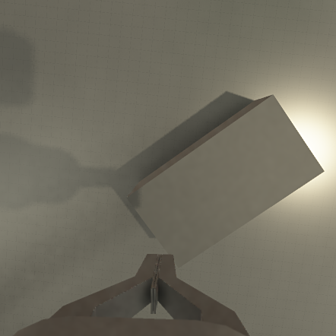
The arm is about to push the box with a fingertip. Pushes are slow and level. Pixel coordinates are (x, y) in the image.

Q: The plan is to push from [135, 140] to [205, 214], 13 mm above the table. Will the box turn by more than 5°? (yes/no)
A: yes
